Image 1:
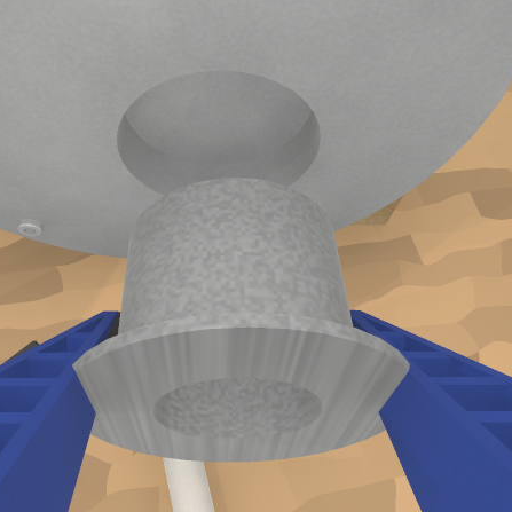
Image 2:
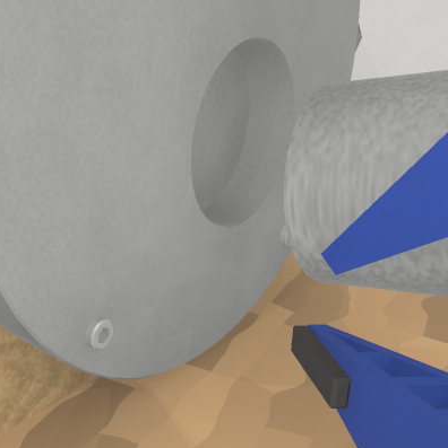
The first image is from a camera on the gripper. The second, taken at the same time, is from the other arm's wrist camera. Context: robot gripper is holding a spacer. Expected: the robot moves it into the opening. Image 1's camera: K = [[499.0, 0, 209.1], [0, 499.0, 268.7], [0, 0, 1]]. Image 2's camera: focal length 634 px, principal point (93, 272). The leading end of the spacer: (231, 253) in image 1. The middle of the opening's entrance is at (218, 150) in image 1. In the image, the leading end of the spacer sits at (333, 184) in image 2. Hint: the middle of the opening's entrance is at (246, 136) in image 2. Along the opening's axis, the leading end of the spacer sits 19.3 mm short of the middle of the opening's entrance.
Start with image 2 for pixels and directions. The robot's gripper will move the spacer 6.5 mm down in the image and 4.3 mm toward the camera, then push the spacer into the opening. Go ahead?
No. That move goes the wrong way. Tilt the spacer's back end 11° down in the image and 3° away from the camera, pivoting on its leading end. Shift the spacer 6.5 mm up in the image and 4.3 mm toward the camera. Then push it straight in.
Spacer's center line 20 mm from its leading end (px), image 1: (234, 343)
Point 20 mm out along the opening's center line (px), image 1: (219, 237)
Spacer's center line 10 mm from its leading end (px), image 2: (383, 184)
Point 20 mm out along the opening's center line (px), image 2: (336, 151)
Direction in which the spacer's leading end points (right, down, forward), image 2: [-0.70, -0.10, 0.70]
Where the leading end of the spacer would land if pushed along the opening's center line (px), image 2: (249, 168)
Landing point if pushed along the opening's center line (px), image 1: (229, 172)
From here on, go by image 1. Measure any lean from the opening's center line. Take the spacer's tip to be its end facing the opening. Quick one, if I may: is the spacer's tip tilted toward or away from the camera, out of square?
Away
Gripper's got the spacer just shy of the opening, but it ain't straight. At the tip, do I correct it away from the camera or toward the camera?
Toward
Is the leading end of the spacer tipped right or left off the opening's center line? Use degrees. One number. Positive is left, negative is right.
0
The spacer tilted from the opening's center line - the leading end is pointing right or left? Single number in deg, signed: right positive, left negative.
0
